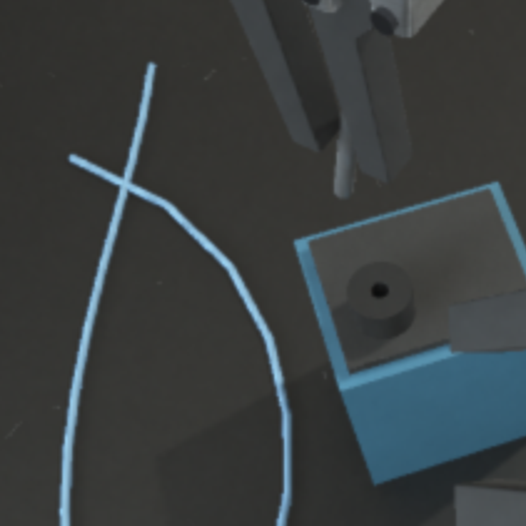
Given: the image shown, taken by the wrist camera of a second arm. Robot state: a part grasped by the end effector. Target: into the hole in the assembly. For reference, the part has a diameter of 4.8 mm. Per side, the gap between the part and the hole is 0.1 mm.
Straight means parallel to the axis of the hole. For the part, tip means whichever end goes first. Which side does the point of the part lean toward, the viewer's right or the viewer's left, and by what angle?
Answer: The viewer's left, 9.9°
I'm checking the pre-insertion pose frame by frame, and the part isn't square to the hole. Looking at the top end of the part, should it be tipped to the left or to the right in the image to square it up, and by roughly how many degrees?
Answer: To the left, about 9.9°
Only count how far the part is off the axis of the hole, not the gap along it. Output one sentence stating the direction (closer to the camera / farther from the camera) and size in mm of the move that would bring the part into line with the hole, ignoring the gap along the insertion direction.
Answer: Move it 6 mm closer to the camera.
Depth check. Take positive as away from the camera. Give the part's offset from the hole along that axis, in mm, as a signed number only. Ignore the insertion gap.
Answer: +6
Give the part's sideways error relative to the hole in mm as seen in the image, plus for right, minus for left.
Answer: -3 mm
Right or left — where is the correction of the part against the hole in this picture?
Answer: Right
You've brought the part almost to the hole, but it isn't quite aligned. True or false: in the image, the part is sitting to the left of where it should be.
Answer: True
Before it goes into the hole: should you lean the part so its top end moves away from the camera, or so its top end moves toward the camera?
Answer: away
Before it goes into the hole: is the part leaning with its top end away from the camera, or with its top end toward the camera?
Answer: toward
